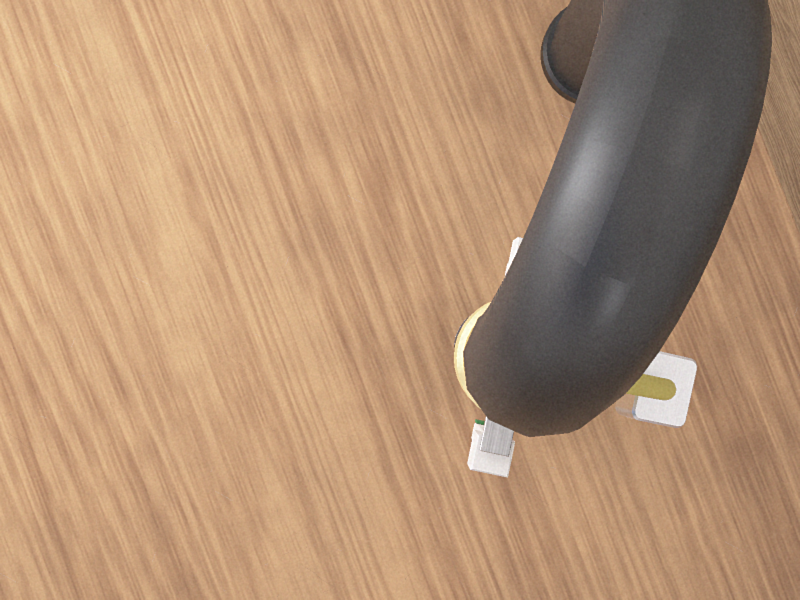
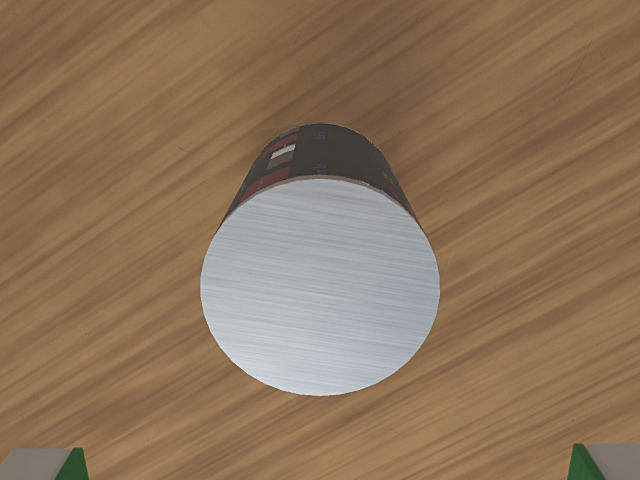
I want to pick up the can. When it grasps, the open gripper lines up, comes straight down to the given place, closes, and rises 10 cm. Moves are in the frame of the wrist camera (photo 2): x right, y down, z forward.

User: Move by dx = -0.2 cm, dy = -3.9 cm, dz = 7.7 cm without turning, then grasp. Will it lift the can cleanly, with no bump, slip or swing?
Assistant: Yes.
